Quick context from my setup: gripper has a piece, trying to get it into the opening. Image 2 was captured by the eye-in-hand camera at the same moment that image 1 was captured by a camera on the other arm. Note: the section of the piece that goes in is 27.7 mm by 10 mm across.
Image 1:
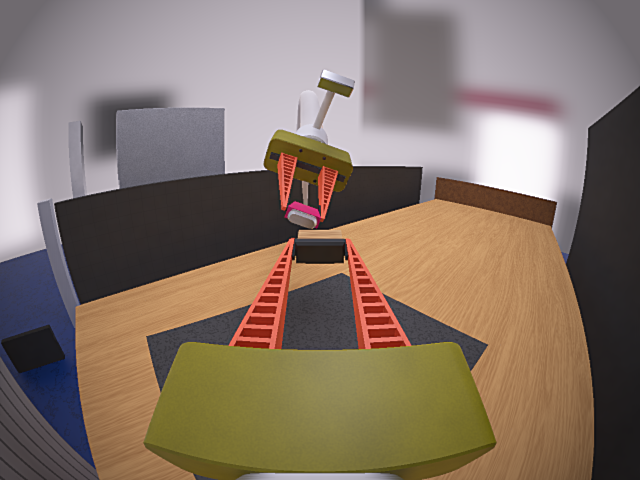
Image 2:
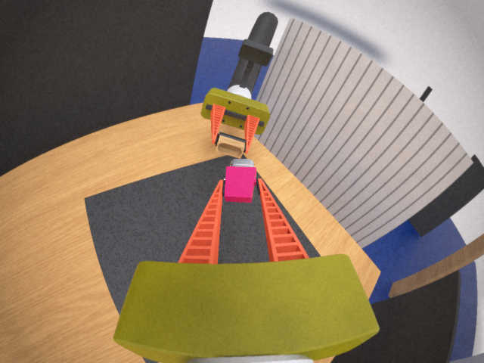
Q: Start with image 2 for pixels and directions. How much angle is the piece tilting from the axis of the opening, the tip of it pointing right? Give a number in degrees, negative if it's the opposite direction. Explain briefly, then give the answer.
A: Tip at (242, 161)
50 mm back along its center line: (238, 196)
If it were straight, that would be at (241, 189)
The difference has a component of 2.3 px left
At about 1.01 px/mm, that's 2.3 / 1.01 = 2.3 mm
Its back end leans asin(2.3 / 50) = 3° that way, so its tip points right
Answer: 3

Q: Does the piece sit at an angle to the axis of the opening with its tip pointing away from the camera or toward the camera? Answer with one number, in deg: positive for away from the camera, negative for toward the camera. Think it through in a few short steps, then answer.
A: If it were straight, the piece would be seen about 33° from end-on
It's seen about 45° from end-on
Its back end leans 45 - 33 = 12° away from the camera, so its tip points toward the camera
Answer: -12

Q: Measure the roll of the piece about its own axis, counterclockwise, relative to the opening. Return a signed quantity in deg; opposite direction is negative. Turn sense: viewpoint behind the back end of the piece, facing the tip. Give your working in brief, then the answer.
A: Across its tip, its midline runs from (232, 161) to (252, 161)
Matched to the opening, that would run from (233, 158) to (252, 164)
So it's rolled about 20° counterclockwise
Answer: 20

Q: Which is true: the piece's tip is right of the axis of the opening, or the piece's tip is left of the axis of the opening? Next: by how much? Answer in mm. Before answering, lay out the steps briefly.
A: Tip at (242, 161), opening at (229, 149)
Gap along the axis ≈ 24.3 mm
Pushed straight in, it lands at (243, 150)
Its miss has a component of 13.4 px right
Scale that way ≈ 0.79 px/mm
Offset = 13.4 / 0.79 = 17.0 mm
Answer: right, 17.0 mm
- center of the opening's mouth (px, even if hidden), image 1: (320, 238)
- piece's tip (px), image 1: (301, 221)
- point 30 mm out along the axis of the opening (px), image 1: (320, 222)
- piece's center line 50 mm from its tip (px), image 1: (304, 209)
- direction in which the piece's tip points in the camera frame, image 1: [0.00, 0.31, -0.95]
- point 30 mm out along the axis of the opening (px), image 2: (227, 163)
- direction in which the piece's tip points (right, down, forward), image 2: [0.09, -0.77, 0.63]
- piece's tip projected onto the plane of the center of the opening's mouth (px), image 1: (300, 234)

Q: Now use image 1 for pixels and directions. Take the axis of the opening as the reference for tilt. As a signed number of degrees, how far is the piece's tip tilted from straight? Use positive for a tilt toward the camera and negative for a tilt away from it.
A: +12°

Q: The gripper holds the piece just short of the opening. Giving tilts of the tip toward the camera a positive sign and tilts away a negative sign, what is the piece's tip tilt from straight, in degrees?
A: +12°
